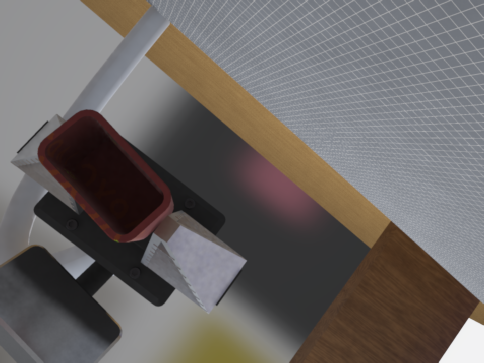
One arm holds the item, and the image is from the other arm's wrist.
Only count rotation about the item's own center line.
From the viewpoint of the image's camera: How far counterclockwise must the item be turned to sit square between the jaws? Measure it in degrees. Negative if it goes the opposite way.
9
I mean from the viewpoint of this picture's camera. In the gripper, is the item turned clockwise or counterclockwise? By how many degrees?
9° clockwise
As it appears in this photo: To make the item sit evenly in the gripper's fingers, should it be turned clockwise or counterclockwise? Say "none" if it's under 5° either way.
Counterclockwise
